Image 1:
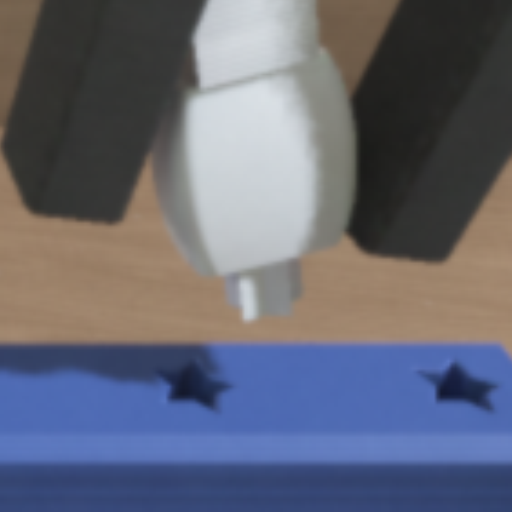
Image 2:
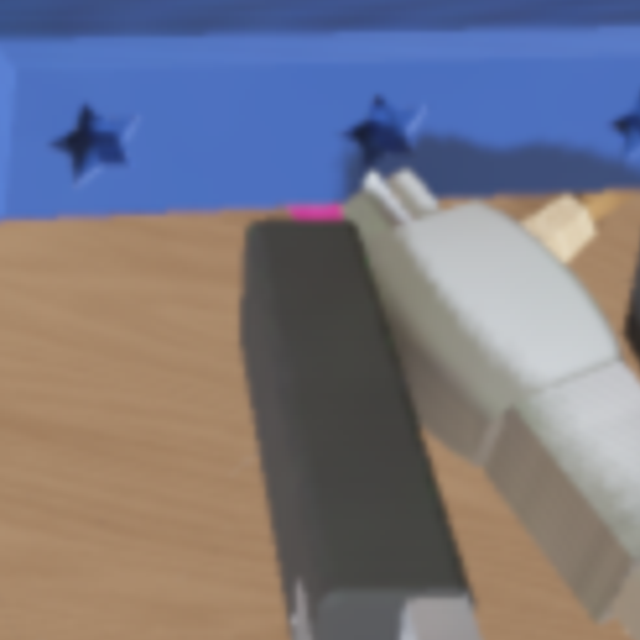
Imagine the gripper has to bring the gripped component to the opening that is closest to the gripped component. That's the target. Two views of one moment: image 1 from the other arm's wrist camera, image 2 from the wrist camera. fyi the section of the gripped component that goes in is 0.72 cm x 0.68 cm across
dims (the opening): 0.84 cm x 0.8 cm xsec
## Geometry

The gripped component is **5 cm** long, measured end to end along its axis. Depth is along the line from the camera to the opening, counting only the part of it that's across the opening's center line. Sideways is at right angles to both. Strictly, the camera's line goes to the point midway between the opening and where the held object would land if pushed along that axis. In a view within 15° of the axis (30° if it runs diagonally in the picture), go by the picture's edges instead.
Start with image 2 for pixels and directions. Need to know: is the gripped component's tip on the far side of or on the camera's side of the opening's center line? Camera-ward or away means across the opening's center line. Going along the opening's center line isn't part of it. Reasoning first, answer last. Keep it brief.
Image 2: tip at (373, 196), opening at (383, 134)
Image 1: tip at (265, 305), opening at (193, 384)
Let g be the gap along the axis, d the offset away from image 2's camera, and s the offset to the right in image 2
s ≈ -3.9 mm
In image 2 it looks 3.9 mm out along the axis: 0.64 g + 0.77 d + 0.02 s = 3.9
In image 1 it looks 4.9 mm across the axis (right is positive): -0.88 d - 0.48 s = 4.9
Solving: g = 10.4 mm, d = -3.4 mm
So: Camera's side

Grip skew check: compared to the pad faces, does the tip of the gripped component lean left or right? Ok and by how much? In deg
Left, 24°

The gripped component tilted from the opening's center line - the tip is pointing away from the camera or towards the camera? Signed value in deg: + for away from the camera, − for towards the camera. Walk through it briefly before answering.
Tip at (373, 196)
30 mm back along its center line: (597, 474)
If it were straight, that would be at (533, 437)
The difference has a component of 84.6 px away from the camera
At about 9.21 px/mm, that's 84.6 / 9.21 = 9.2 mm
Its tail end leans asin(9.2 / 30) = 18° that way, so its tip points towards the camera
So: -18

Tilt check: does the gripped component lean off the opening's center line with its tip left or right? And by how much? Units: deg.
Left, 4°
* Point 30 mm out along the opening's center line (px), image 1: (257, 123)
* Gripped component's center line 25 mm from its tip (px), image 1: (240, 59)
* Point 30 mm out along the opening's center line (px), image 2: (531, 339)
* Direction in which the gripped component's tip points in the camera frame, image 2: [-0.42, -0.60, 0.68]
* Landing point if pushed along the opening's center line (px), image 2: (332, 134)
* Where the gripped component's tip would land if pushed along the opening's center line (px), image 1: (243, 385)
